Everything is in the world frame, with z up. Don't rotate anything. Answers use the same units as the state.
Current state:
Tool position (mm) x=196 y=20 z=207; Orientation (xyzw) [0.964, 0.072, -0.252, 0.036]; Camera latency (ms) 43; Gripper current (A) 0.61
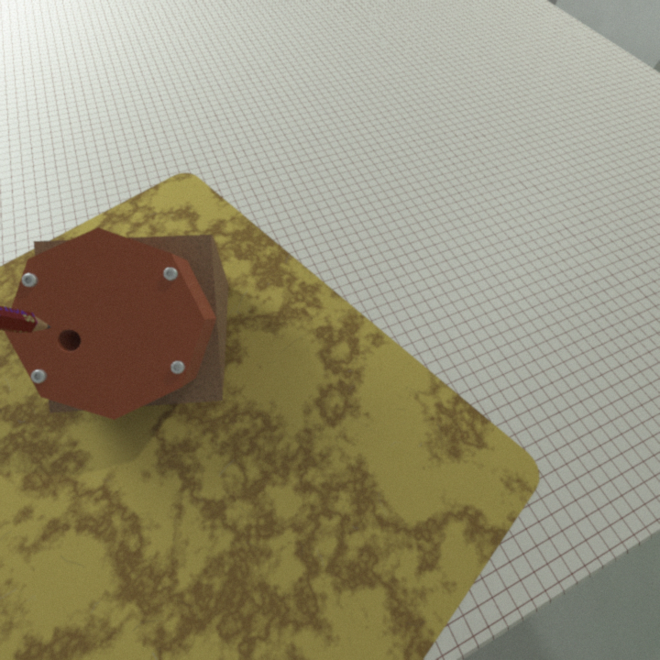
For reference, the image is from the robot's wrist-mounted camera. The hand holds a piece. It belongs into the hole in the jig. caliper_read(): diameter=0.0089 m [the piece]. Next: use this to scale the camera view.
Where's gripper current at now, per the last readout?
0.61 A
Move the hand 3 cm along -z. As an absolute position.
x=196 y=20 z=177
